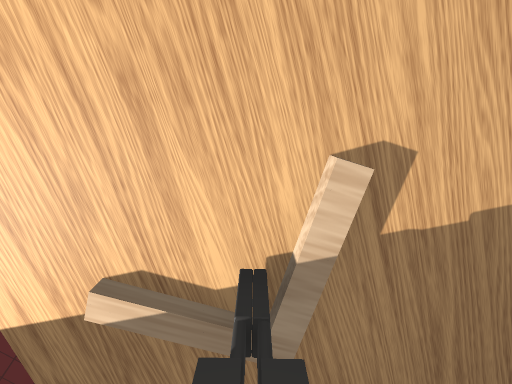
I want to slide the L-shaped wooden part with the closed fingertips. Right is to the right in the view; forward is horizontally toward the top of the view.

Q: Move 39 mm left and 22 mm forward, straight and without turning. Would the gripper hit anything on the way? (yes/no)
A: no

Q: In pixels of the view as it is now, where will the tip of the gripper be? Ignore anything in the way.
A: (185, 251)

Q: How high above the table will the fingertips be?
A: 8 mm
